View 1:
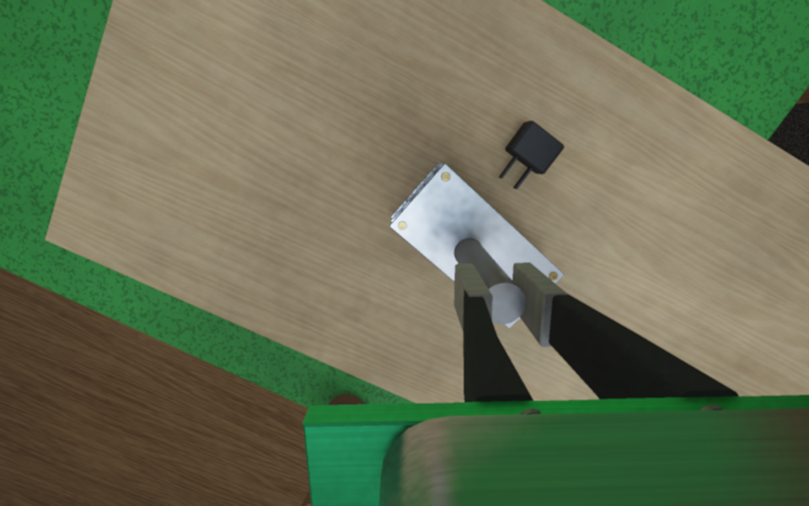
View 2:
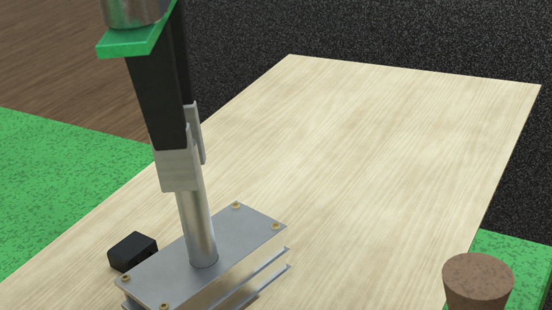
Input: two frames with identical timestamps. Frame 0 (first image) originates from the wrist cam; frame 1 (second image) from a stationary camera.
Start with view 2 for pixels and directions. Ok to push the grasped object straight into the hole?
Yes. It's lined up and straight, so slide it straight in.
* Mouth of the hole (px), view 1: (468, 252)
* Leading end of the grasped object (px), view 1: (468, 252)
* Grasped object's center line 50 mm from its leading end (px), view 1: (485, 278)
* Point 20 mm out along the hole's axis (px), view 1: (474, 261)
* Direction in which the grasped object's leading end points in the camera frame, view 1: [-0.01, -0.25, 0.97]
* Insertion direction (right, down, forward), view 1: [-0.01, -0.25, 0.97]
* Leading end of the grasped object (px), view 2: (203, 258)
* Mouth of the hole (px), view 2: (204, 258)
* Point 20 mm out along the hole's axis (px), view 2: (198, 233)
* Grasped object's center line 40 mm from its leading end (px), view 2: (193, 207)
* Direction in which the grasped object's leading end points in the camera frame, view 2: [0.10, 0.85, 0.52]
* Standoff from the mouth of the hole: 0 mm
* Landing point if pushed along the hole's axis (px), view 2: (204, 258)
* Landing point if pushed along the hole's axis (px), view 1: (468, 252)
